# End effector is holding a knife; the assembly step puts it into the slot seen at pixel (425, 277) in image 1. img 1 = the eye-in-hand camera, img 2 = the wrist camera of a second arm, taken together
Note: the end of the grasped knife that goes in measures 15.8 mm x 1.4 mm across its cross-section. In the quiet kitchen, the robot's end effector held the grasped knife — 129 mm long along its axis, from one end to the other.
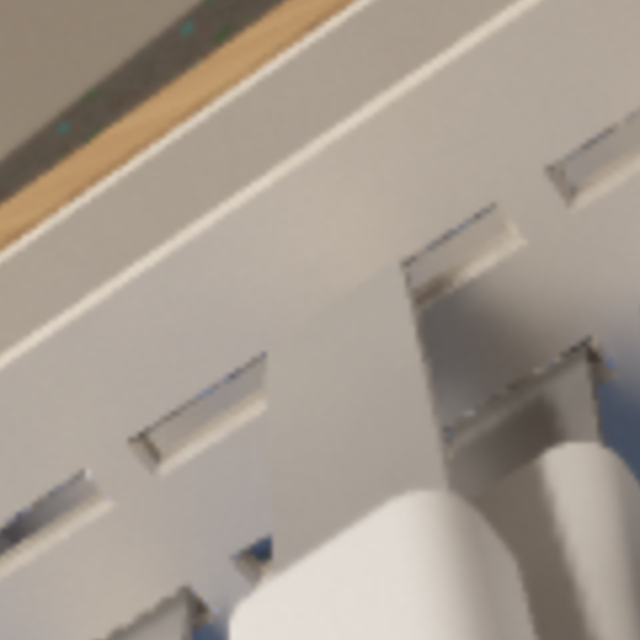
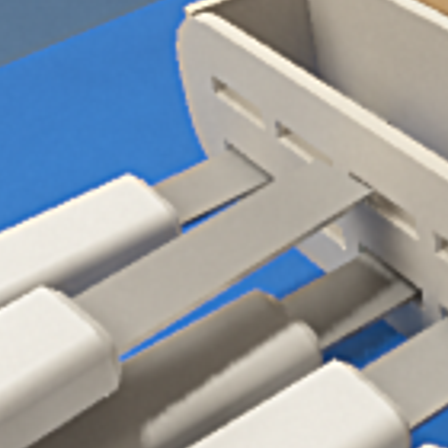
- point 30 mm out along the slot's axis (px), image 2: [237, 282]
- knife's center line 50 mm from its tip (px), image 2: [106, 320]
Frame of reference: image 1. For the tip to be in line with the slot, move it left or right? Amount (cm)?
right, 0.83 cm
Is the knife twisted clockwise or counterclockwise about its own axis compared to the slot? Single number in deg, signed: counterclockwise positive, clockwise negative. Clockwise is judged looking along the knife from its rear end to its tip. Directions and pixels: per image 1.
0
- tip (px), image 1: [334, 306]
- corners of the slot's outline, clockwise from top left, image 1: [337, 314], [494, 212], [514, 240], [358, 340]
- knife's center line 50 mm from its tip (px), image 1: [369, 573]
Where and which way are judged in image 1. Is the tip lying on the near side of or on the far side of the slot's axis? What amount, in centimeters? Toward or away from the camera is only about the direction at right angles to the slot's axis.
far side, 0.24 cm
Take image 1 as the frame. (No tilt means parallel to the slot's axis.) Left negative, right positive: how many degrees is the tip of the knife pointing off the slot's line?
-4°
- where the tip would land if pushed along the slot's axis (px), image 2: [353, 171]
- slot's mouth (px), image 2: [381, 204]
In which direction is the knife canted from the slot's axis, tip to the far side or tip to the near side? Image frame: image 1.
far side
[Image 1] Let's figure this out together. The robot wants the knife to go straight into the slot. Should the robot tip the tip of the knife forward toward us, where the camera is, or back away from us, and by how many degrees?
Forward toward us, 4 degrees.
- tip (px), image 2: [345, 175]
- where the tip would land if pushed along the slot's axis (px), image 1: [335, 298]
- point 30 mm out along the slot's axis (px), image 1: [427, 438]
